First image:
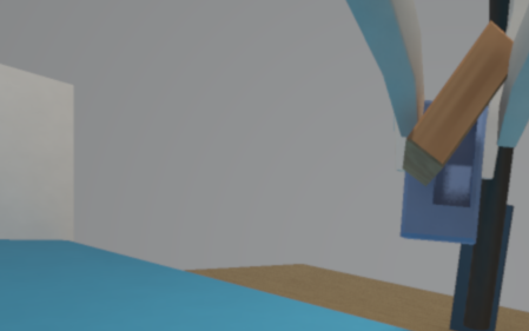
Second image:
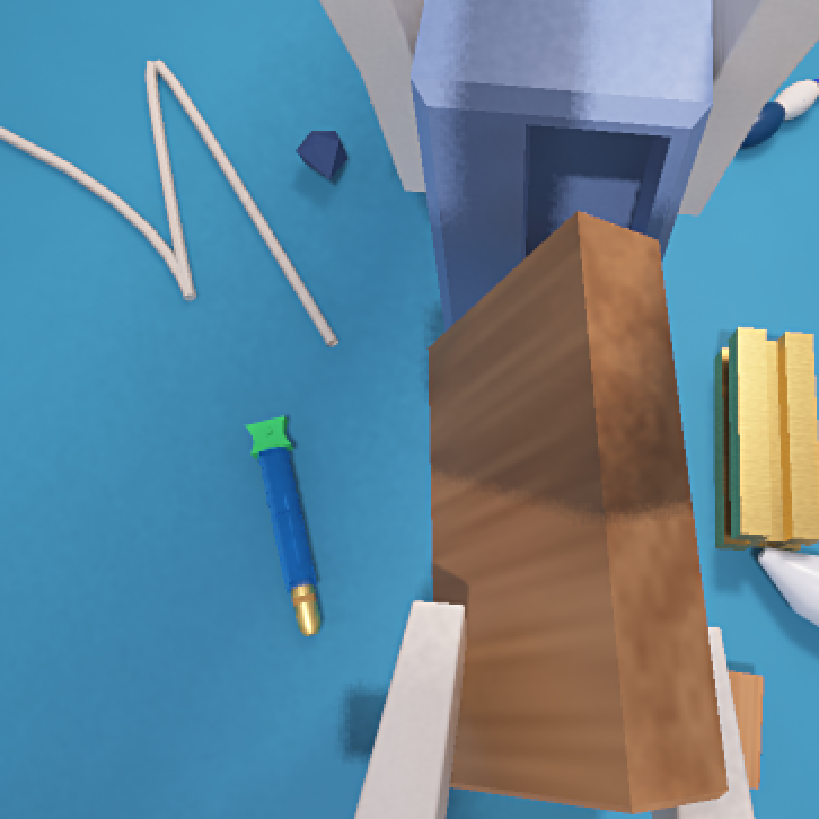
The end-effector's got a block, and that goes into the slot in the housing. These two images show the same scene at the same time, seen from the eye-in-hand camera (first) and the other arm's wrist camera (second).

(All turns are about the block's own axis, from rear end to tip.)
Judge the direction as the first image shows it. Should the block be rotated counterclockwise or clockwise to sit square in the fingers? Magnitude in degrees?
counterclockwise, 32 degrees
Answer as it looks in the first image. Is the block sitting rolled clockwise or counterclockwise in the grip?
clockwise
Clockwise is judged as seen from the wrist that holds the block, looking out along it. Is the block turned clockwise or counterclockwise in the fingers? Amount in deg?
clockwise, 32 degrees
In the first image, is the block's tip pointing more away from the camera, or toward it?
away
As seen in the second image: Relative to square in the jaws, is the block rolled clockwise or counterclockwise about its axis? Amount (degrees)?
clockwise, 32 degrees
